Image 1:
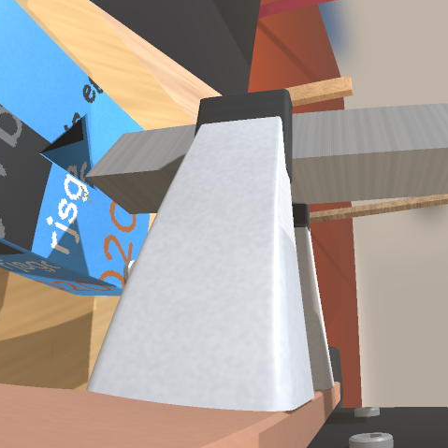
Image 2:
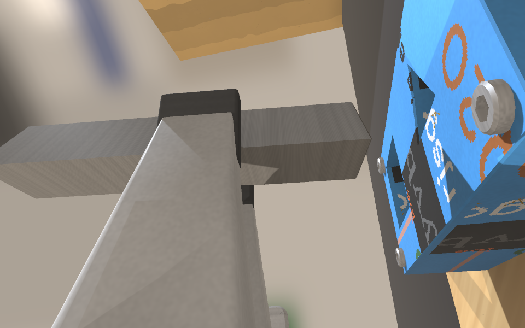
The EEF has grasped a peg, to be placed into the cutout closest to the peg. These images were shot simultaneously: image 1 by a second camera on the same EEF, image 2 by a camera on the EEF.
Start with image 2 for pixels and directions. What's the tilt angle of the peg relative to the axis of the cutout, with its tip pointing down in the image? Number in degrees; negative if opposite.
+4
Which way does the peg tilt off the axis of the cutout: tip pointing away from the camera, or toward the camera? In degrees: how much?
Away, 8 degrees
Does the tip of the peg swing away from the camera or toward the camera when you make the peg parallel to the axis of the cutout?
Toward
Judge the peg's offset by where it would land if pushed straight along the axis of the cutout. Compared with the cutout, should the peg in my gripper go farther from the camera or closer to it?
It should go farther from the camera.
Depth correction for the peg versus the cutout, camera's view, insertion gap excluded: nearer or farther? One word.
farther
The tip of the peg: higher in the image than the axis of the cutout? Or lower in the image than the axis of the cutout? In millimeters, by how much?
Lower, 6.4 mm
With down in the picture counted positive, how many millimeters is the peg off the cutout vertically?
6.4 mm
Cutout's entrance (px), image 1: [75, 152]
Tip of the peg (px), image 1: [112, 174]
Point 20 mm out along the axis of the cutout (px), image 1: [136, 135]
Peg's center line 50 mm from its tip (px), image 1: [346, 155]
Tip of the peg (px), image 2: [360, 139]
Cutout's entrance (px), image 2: [419, 102]
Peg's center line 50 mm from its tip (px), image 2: [142, 155]
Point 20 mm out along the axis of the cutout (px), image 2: [330, 116]
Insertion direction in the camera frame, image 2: [0.97, -0.13, -0.20]
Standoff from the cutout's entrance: 14.3 mm
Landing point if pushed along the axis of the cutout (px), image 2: [429, 130]
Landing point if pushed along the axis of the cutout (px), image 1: [70, 184]
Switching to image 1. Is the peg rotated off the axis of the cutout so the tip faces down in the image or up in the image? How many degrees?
Up, 6 degrees
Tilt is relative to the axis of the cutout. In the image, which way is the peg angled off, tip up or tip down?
Tip up
